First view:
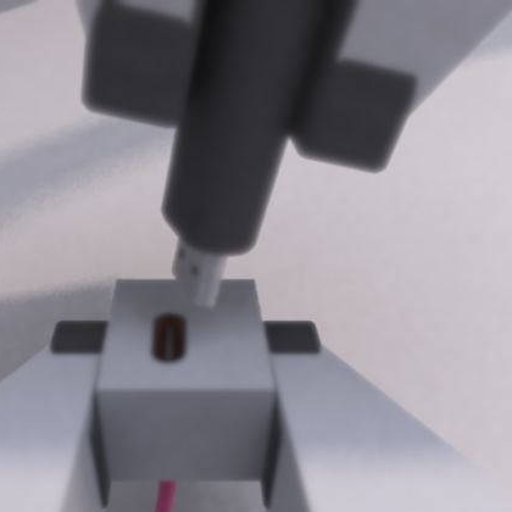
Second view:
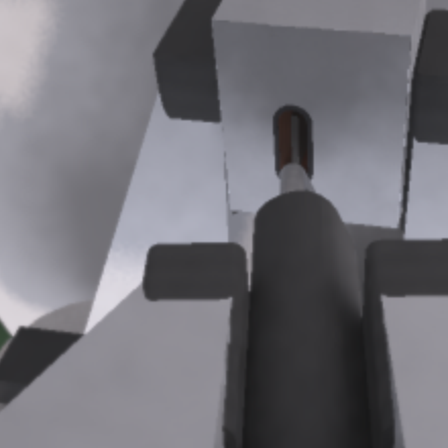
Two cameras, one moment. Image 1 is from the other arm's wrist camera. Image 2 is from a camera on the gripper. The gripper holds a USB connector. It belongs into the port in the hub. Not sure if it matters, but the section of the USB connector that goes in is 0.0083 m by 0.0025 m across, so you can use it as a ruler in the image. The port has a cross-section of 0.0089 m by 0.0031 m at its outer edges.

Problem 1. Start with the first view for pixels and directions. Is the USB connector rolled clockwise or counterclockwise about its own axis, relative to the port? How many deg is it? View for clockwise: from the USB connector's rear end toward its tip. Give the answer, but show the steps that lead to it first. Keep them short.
Across its tip, its midline runs from [181, 288] to [201, 287]
Matched to the port, that would run from [180, 286] to [202, 290]
So it's rolled about 23° counterclockwise
=> counterclockwise, 23 degrees
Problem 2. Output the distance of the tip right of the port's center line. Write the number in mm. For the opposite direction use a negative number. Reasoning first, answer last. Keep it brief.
Tip at [191, 288], port at [169, 337]
Gap along the axis ≈ 7.3 mm
Pushed straight in, it lands at [191, 340]
Its miss has a component of 22.1 px right
Scale that way ≈ 8.3 px/mm
Offset = 22.1 / 8.3 = 2.7 mm
=> +2.7
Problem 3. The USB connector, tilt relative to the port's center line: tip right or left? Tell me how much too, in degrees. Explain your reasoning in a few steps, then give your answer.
Tip at [191, 288]
20 mm back along its center line: [239, 93]
If it were straight, that would be at [193, 90]
The difference has a component of 46.5 px right
At about 11.46 px/mm, that's 46.5 / 11.46 = 4.1 mm
Its rear end leans asin(4.1 / 20) = 12° that way, so its tip points left
=> left, 12 degrees
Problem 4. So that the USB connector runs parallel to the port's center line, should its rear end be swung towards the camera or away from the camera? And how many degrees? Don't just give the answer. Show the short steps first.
If it were straight, the USB connector would be seen about 58° from end-on
It's seen about 61° from end-on
Its rear end leans 61 - 58 = 3° away from the camera, so its tip points towards the camera
=> towards, 3 degrees
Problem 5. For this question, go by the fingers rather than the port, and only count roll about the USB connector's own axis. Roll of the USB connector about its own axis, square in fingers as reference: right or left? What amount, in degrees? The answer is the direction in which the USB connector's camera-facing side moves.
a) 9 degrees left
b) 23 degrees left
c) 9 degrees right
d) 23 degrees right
d
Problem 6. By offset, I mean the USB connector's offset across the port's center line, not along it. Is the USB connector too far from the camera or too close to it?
Too close to the camera, by 0.7 mm.
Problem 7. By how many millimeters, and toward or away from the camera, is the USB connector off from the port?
0.7 mm toward the camera.
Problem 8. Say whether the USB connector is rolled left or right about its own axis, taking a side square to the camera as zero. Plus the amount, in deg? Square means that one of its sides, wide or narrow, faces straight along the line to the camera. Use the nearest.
right, 31 degrees
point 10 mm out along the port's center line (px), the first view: [167, 263]
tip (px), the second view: [305, 195]
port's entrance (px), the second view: [293, 147]
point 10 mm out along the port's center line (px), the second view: [273, 204]
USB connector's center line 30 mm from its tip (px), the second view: [308, 418]
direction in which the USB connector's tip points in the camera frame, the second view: [-0.01, -0.71, 0.70]
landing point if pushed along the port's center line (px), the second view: [318, 155]
